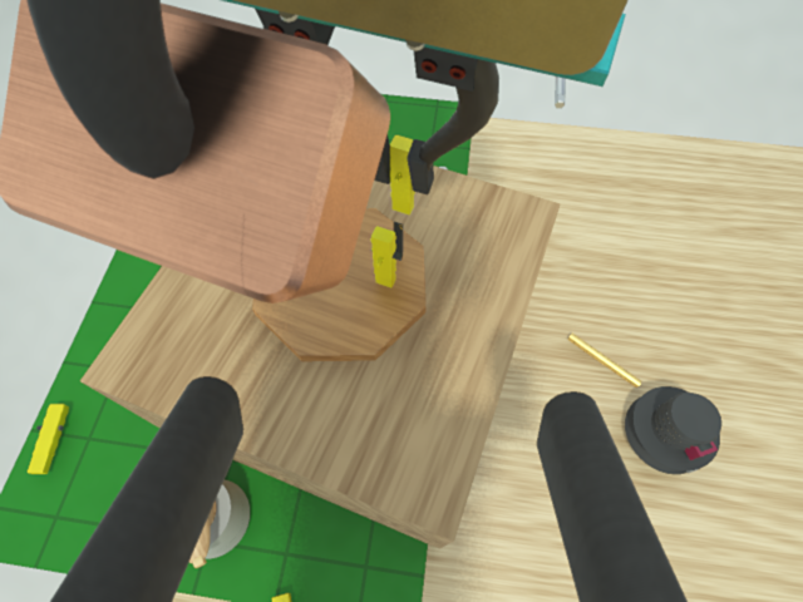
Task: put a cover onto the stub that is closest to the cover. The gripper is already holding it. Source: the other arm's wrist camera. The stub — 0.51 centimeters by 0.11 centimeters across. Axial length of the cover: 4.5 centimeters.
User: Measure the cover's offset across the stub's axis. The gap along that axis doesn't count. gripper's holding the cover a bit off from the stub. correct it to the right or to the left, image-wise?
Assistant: to the left

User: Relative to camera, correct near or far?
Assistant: Near
